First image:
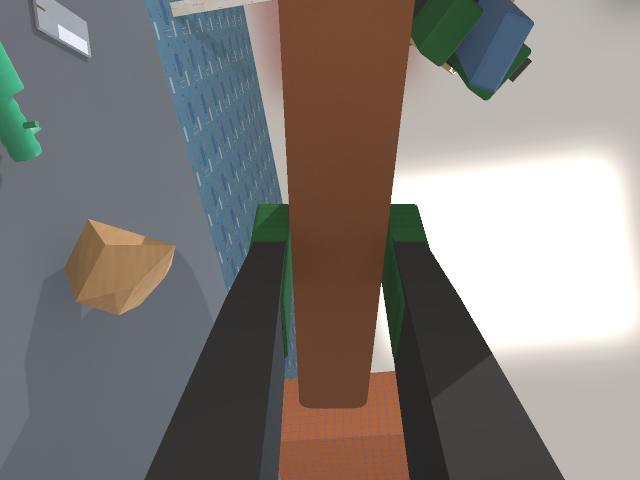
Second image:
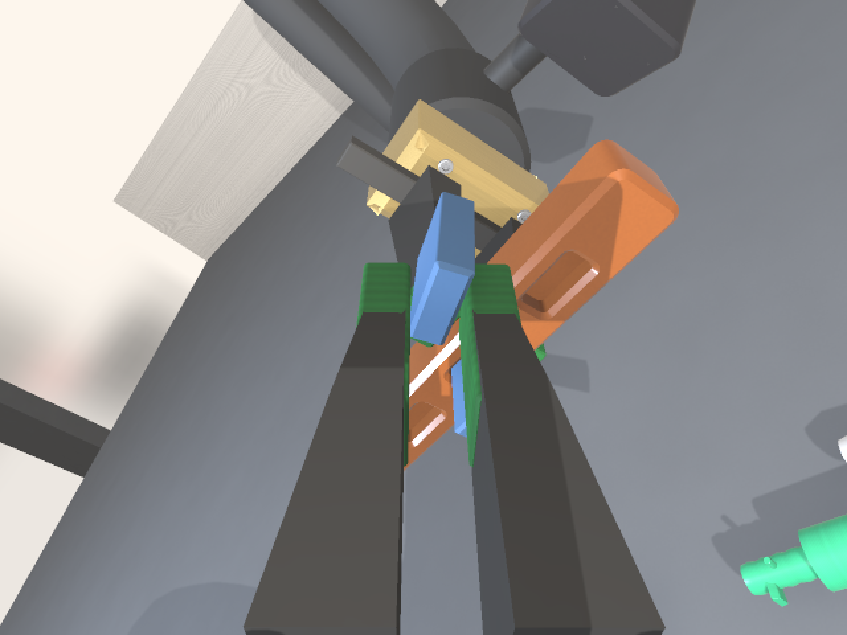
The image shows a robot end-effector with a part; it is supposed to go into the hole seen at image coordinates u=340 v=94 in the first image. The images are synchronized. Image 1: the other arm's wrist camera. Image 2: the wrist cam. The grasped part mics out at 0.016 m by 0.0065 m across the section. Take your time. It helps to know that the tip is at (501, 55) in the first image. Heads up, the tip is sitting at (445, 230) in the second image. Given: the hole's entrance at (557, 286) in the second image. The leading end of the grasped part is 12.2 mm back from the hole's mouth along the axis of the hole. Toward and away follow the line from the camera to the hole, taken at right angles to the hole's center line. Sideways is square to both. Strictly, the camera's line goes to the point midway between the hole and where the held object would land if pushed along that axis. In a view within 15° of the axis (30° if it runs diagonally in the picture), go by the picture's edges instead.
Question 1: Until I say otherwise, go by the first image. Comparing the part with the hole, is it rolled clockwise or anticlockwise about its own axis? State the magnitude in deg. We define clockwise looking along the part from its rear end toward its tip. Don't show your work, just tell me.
Anticlockwise, 17 deg

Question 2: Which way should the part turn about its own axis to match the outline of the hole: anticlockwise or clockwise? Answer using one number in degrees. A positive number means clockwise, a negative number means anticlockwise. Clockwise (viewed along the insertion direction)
17

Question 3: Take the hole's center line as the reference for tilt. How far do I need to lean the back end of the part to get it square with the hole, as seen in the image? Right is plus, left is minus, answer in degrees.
-4°

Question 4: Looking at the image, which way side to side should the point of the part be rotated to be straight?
Right

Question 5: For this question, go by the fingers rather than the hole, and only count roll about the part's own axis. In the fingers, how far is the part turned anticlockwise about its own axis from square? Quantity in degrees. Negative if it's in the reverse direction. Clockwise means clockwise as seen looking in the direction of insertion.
-16

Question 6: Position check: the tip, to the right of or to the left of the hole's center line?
Right

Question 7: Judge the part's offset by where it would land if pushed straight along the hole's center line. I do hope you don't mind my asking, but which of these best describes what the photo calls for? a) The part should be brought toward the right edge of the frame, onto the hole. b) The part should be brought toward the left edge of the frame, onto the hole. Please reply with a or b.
b

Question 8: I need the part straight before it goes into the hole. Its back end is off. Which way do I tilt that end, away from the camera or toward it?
Toward the camera.

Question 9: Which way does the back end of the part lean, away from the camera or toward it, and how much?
Away from the camera, 3 degrees.
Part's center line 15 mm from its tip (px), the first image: (487, 36)
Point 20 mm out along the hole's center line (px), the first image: (337, 61)
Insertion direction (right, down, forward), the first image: [0.00, 0.63, -0.77]
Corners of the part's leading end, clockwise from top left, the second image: (444, 193), (470, 201), (445, 264), (421, 256)
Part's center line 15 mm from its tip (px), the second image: (442, 272)
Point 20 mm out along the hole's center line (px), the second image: (574, 344)
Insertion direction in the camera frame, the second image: [-0.01, -0.64, 0.77]
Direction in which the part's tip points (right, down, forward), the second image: [0.07, -0.60, 0.79]
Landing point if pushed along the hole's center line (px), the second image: (443, 199)
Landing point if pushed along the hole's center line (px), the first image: (520, 75)
